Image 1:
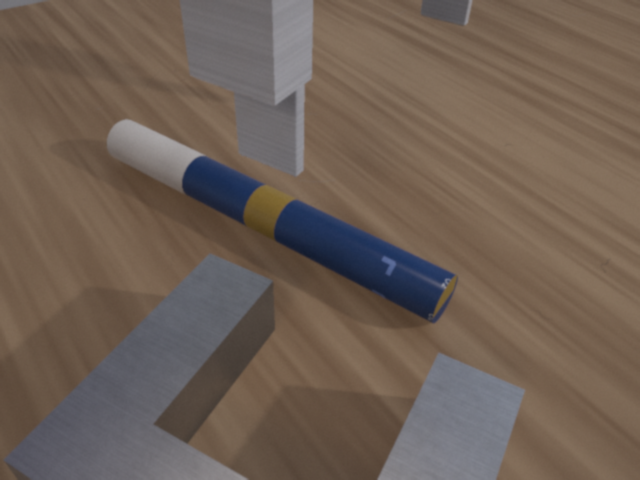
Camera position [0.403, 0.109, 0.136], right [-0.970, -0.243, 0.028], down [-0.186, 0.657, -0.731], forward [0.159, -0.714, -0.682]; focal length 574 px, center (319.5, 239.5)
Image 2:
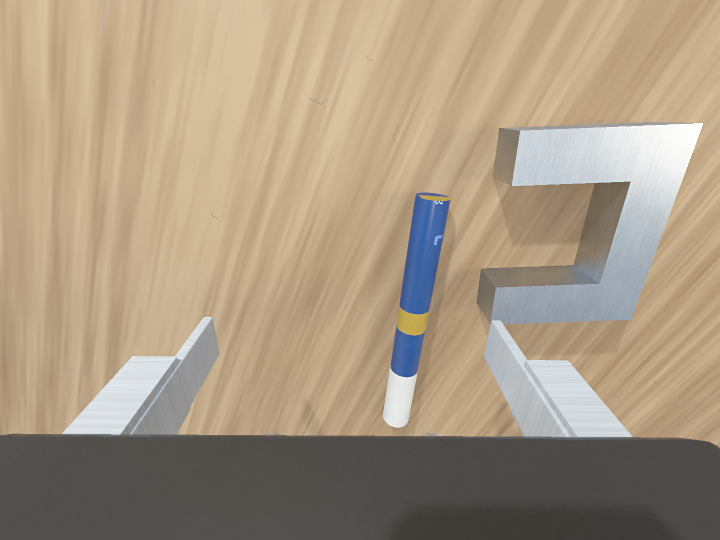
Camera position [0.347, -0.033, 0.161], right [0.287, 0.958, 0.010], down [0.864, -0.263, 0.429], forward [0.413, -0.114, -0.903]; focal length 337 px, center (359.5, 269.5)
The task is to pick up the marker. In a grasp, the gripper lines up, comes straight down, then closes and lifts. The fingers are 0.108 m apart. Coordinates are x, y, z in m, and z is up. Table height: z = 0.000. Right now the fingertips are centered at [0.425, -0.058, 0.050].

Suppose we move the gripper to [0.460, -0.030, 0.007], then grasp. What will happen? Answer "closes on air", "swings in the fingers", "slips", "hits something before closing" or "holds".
holds

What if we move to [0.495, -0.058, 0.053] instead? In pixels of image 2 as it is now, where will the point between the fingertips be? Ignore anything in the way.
[396, 454]
